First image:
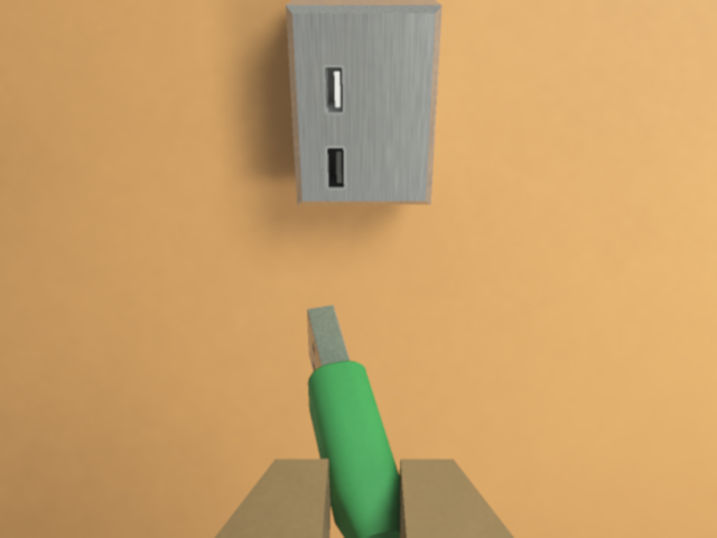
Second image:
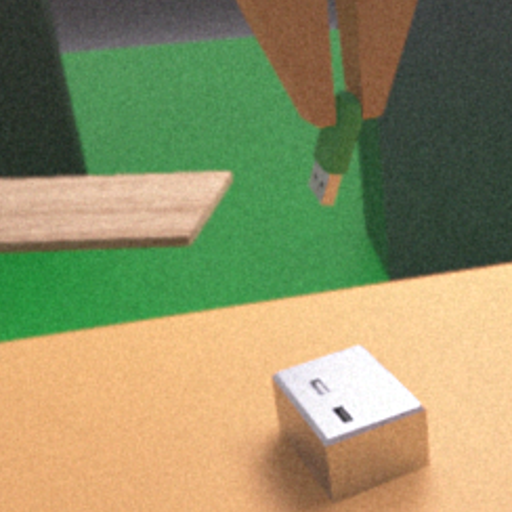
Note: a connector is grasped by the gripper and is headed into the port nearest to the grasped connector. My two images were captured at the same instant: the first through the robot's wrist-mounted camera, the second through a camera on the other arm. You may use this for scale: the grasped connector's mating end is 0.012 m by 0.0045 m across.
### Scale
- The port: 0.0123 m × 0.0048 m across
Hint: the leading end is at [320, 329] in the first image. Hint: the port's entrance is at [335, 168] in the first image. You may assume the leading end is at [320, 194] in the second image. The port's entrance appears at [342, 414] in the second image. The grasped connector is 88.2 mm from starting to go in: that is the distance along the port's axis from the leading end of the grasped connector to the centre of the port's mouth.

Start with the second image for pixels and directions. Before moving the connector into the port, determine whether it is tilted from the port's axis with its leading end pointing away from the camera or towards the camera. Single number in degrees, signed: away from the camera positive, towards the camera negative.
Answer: 10
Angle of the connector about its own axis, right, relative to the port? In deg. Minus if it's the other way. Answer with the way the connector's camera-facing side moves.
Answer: 0
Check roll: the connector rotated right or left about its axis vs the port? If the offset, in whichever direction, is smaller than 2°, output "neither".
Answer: neither
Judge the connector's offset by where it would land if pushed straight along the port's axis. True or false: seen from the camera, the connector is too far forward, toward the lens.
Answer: False
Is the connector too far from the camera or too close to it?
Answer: Too far from the camera, by 2 mm.
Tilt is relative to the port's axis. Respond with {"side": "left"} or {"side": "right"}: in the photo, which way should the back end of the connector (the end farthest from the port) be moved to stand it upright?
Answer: {"side": "left"}
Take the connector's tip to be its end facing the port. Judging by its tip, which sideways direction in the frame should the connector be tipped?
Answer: Right
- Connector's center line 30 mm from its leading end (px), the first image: [365, 496]
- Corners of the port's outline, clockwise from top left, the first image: [327, 147], [343, 147], [344, 187], [328, 187]
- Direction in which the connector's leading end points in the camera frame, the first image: [-0.25, -0.69, 0.68]
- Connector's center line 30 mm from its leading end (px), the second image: [343, 116]
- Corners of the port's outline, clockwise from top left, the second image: [330, 408], [342, 404], [355, 420], [343, 424]
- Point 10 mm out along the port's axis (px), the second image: [340, 392]
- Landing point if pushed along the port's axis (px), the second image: [344, 412]
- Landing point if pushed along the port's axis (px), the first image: [339, 164]
